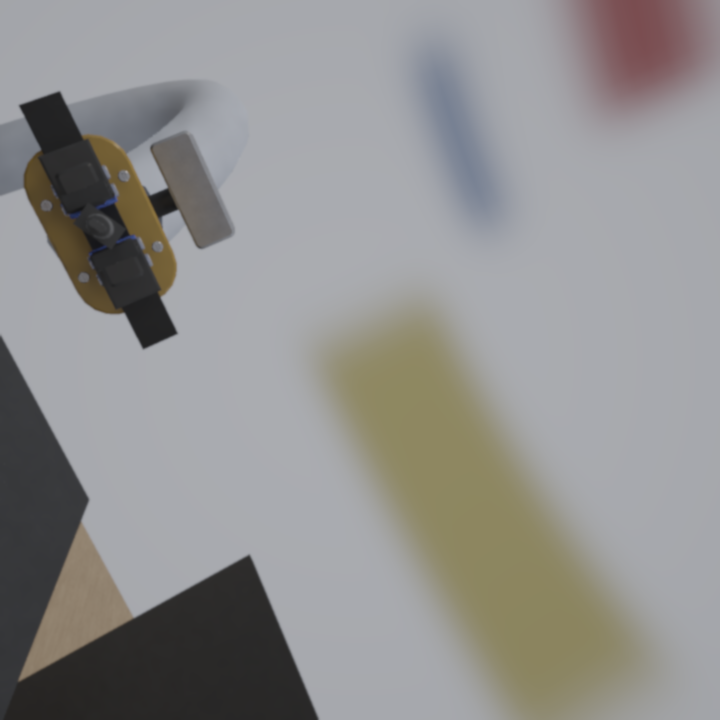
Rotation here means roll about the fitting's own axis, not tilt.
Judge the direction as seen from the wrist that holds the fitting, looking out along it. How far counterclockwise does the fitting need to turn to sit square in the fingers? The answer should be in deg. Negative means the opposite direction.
30.8
